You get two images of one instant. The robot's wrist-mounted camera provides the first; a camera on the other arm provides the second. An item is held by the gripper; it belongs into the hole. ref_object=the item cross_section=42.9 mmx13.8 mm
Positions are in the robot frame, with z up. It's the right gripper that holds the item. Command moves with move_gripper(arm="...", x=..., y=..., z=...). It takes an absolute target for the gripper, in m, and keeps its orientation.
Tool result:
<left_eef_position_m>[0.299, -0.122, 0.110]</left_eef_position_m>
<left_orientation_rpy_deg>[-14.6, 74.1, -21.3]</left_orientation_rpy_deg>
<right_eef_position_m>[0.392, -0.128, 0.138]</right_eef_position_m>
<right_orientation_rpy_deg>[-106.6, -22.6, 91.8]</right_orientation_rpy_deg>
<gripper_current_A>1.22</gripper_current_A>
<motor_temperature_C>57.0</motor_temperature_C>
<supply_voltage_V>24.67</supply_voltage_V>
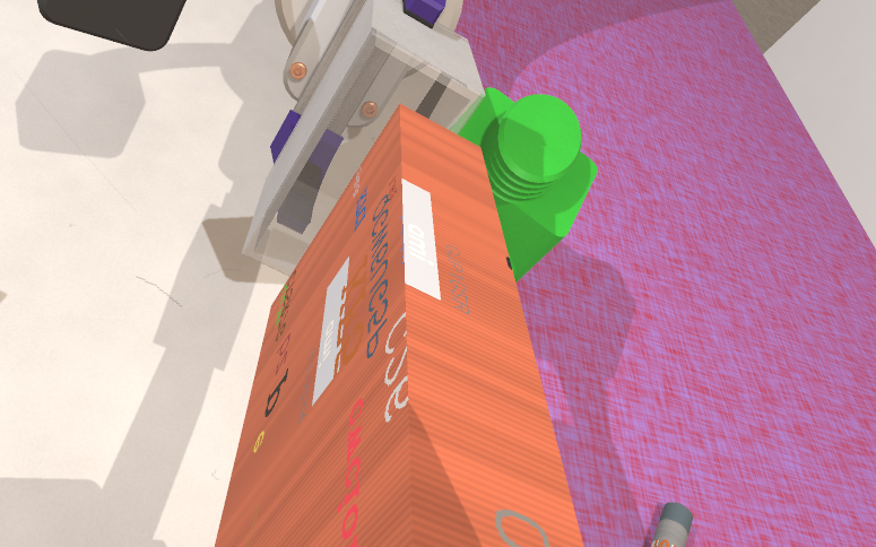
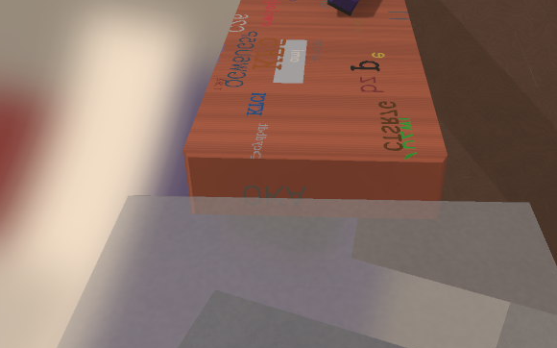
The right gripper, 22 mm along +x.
move_gripper(arm="right", x=0.414, y=-0.128, z=0.138)
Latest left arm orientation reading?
[-14.6, 74.1, -21.3]
